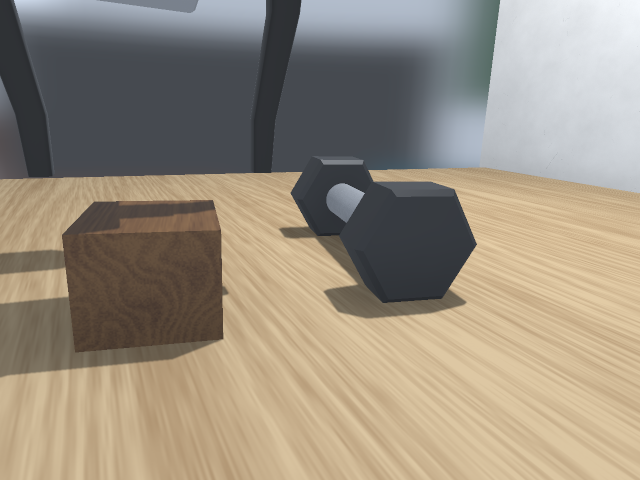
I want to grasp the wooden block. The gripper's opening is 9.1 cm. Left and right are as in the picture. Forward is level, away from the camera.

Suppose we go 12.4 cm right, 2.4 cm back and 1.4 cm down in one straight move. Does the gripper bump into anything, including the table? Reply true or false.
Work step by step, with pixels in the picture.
Path of the gripper's tip: [160, 173] to [424, 221]
Height above the table: 6.2 cm to 4.8 cm
After 5.7 cm, a finger hits the dumbbell at [378, 191].
Answer: true
